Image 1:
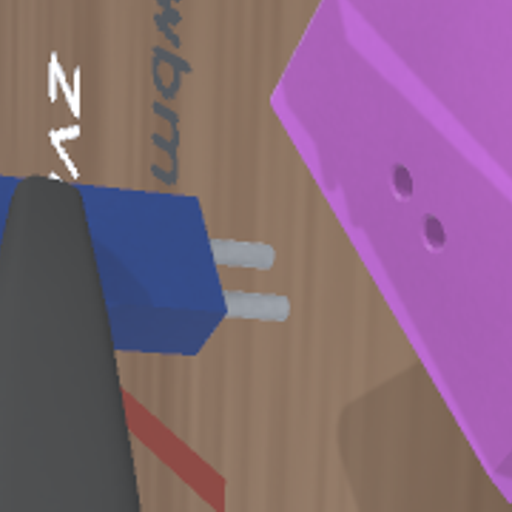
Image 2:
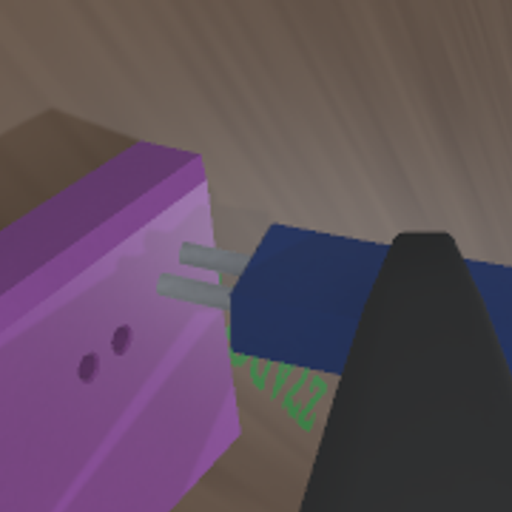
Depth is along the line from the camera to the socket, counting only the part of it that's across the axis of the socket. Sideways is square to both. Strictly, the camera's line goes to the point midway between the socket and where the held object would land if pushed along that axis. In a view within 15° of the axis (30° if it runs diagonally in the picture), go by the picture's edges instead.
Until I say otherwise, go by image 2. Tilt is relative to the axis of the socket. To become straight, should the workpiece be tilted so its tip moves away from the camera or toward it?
It should be tilted so its tip moves away from the camera.

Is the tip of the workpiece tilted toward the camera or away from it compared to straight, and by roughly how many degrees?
Toward the camera, 15°

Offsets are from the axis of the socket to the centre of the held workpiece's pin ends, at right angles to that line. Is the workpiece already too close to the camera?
Yes

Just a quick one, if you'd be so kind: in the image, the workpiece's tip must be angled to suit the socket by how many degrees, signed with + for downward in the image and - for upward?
-4°

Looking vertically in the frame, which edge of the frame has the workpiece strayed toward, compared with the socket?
The top edge
